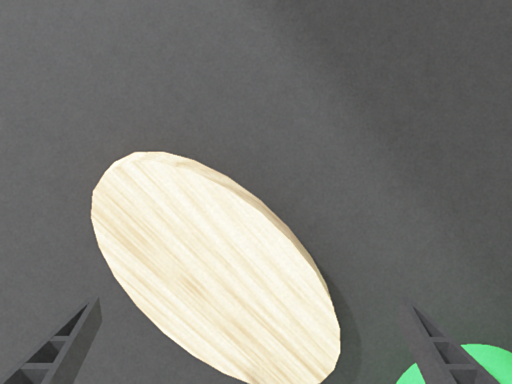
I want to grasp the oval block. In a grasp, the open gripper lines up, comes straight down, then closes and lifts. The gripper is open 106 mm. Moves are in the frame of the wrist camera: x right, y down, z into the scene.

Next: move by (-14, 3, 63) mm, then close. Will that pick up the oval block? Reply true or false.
true

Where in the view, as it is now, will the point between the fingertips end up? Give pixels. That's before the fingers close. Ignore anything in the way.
(224, 281)

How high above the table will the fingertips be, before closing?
8 mm
